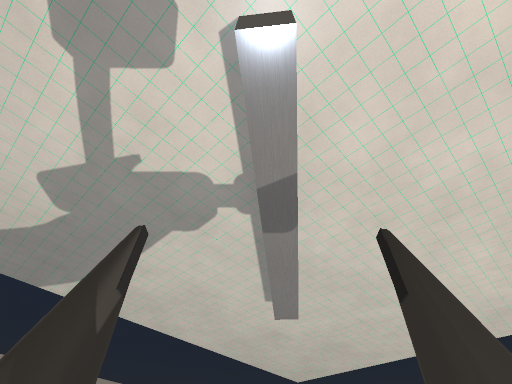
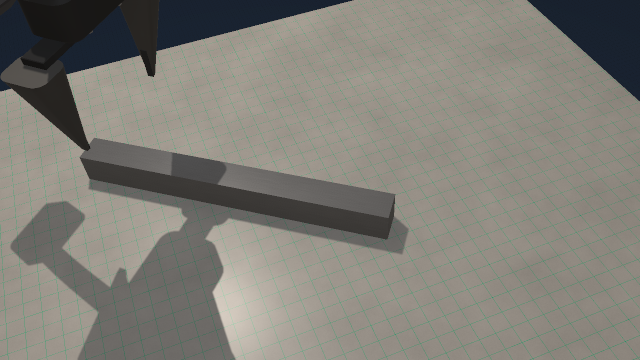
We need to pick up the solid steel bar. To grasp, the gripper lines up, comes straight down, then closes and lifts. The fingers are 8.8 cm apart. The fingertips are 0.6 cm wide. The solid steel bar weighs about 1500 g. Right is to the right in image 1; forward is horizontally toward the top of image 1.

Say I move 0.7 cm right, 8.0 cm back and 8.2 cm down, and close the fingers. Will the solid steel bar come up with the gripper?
Yes.

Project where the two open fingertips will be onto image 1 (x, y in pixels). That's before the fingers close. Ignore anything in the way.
(214, 215) and (325, 217)
